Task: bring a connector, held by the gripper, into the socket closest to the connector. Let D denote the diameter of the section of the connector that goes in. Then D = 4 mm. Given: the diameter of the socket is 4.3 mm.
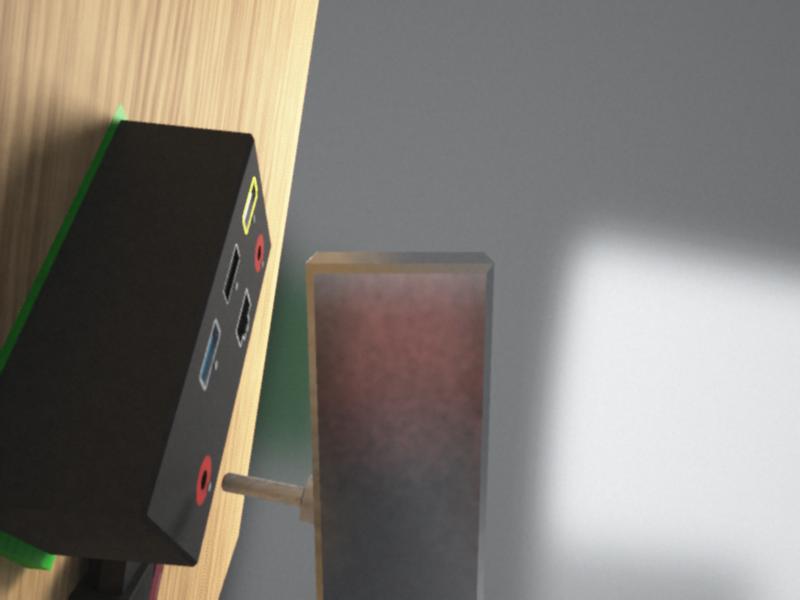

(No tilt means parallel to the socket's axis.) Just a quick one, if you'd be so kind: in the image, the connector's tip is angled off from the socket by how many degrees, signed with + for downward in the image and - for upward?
-6.0°
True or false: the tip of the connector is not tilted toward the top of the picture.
False
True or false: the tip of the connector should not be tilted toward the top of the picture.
True
